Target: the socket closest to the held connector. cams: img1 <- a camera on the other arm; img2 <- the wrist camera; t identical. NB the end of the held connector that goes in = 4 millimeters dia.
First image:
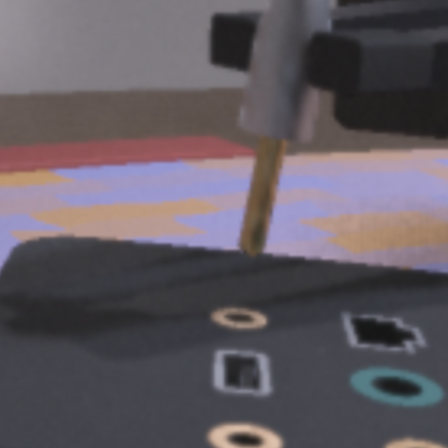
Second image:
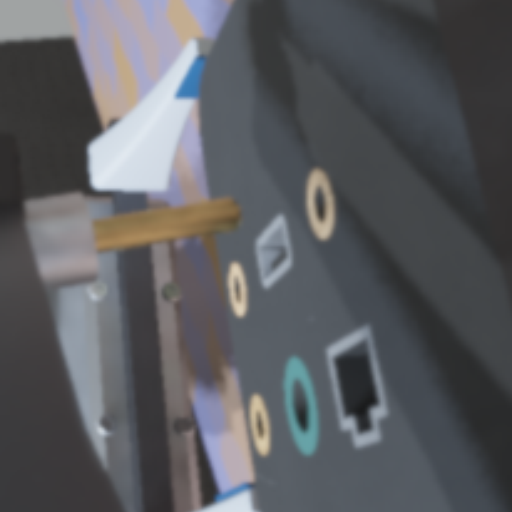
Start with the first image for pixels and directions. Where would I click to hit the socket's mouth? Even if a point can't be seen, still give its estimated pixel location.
(239, 318)

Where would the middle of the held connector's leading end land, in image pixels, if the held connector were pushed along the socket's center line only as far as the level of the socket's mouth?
(243, 317)

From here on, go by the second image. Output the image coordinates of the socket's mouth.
(320, 203)

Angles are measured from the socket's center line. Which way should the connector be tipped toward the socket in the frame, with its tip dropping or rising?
dropping

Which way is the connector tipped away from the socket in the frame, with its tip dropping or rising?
rising

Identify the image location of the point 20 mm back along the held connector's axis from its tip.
(70, 240)

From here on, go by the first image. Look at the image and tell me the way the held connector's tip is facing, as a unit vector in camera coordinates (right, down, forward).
[-0.16, 0.91, 0.39]

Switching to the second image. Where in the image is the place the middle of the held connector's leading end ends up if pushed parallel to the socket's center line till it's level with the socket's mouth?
(323, 207)

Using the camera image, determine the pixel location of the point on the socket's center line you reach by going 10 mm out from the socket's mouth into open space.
(236, 209)

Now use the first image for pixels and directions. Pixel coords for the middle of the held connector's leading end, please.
(250, 252)

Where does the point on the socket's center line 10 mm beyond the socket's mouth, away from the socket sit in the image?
(246, 253)

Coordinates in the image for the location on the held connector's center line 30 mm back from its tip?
(291, 49)

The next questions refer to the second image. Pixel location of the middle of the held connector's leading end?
(237, 213)

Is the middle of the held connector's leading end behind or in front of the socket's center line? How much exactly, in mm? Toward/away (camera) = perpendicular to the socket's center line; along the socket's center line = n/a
in front, 1 mm

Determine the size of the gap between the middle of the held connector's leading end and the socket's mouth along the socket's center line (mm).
10 mm
